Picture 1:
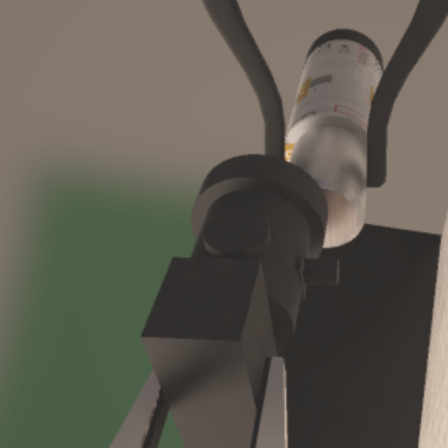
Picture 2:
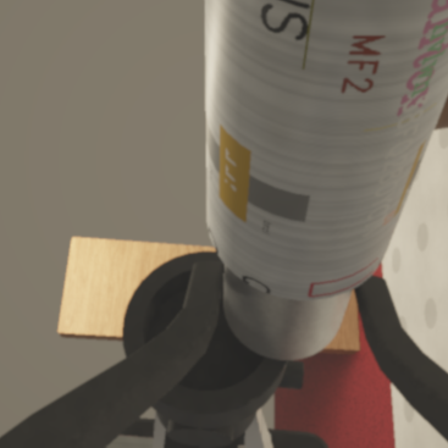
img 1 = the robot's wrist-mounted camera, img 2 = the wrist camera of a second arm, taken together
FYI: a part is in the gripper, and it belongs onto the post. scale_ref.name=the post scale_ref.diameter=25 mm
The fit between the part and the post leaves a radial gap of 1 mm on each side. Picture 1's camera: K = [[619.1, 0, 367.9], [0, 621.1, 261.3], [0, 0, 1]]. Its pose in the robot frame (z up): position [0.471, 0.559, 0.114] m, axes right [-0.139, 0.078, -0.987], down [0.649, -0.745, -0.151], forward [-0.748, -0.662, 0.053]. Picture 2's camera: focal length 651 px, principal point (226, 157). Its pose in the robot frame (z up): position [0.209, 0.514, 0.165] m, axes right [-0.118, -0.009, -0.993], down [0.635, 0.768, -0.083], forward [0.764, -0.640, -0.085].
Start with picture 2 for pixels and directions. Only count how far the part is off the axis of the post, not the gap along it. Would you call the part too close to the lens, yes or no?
Yes
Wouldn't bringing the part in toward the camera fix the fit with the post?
No
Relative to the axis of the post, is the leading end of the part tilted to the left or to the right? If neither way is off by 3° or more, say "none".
none
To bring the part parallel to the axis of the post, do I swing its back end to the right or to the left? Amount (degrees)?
Right, 1°
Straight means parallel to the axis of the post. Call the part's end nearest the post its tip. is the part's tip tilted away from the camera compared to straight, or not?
no
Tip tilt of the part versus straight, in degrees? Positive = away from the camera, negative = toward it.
-3°
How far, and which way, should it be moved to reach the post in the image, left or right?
15 mm right
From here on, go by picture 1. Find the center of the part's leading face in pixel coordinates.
(264, 207)
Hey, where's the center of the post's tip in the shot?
(321, 218)
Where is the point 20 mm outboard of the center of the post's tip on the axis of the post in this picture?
(313, 265)
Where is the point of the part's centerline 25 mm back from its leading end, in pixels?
(247, 270)
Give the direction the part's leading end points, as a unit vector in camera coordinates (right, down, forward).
[0.05, -0.69, 0.72]
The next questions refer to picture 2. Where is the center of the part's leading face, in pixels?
(207, 325)
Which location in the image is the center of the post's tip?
(282, 306)
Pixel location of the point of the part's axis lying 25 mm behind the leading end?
(207, 366)
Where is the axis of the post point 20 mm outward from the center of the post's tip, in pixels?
(275, 346)
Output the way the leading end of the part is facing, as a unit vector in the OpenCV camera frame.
[0.03, -0.60, -0.80]
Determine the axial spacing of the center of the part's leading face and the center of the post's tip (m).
0.002 m
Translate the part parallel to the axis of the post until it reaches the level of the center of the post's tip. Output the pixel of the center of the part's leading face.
(207, 322)
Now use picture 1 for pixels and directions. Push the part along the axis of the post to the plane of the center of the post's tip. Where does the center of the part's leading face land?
(265, 203)
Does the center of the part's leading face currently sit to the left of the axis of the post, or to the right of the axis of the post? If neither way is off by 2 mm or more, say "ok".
Left
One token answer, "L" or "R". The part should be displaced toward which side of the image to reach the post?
R
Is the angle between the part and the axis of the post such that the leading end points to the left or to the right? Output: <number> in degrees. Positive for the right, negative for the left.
0
